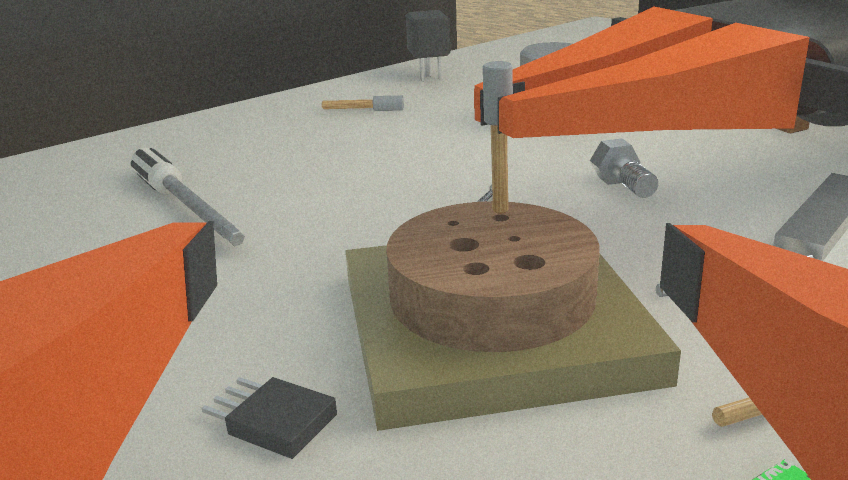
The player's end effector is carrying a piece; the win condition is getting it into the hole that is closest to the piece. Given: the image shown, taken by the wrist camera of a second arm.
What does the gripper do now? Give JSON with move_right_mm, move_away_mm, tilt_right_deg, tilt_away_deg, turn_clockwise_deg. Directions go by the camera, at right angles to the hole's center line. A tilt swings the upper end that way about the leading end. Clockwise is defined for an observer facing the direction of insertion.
{"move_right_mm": 0.1, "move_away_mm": -0.1, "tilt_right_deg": 1, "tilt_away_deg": 1, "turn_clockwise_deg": 0}
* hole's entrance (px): (500, 217)
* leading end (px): (500, 211)
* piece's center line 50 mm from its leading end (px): (497, 68)
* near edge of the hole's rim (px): (500, 221)
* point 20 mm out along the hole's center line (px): (500, 163)
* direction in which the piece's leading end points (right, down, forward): [0.06, 0.89, 0.46]
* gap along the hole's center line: 2 mm
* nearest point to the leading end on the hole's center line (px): (500, 211)
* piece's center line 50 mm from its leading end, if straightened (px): (501, 67)
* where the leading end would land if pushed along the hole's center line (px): (500, 217)
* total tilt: 2 degrees
